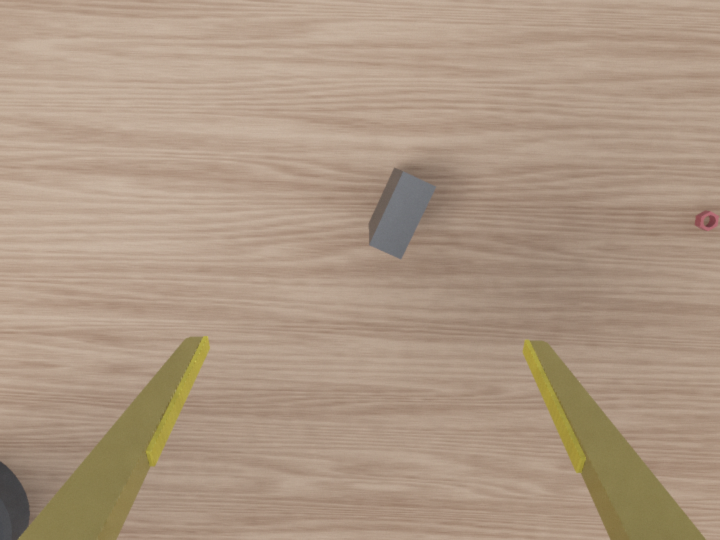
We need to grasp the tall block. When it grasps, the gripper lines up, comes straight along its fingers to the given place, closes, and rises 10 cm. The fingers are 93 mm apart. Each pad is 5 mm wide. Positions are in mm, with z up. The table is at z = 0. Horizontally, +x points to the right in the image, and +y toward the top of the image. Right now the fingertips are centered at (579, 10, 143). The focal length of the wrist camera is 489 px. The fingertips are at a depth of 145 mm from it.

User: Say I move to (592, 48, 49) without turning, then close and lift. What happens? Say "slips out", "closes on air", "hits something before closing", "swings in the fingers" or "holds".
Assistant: holds

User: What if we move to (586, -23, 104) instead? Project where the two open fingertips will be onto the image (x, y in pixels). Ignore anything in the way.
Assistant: (263, 381) and (502, 385)

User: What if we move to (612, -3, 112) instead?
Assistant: (327, 343) and (584, 346)

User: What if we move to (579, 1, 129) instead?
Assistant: (224, 352) and (508, 355)

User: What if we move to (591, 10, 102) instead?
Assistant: (273, 301) and (520, 304)

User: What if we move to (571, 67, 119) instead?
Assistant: (194, 144) and (487, 146)

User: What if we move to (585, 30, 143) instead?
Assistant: (222, 276) and (547, 279)

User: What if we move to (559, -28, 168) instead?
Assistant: (115, 509) and (467, 514)

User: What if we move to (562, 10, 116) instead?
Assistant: (185, 313) and (450, 316)
